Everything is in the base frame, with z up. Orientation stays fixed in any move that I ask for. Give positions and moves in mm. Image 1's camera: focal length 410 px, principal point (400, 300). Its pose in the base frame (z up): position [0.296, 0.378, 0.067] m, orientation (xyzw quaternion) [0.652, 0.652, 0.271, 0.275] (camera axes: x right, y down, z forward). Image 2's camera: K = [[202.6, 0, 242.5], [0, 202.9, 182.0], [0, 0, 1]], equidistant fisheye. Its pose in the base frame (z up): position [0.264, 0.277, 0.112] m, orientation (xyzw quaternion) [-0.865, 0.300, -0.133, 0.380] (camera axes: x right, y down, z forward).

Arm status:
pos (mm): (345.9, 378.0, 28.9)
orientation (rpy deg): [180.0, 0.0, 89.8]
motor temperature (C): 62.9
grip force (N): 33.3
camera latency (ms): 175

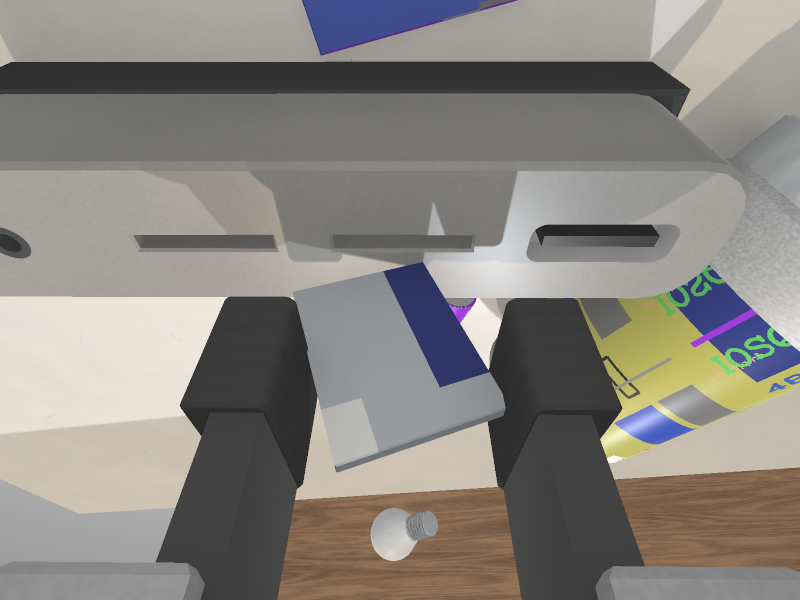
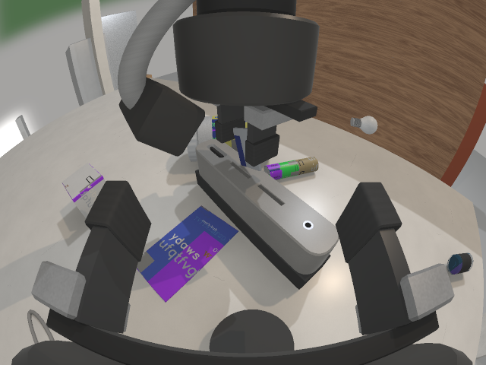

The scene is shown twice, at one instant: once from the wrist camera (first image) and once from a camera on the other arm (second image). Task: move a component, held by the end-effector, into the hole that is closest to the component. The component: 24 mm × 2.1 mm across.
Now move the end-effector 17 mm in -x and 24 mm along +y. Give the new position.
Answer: (328.9, 402.0, 28.9)

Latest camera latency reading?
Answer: 175 ms
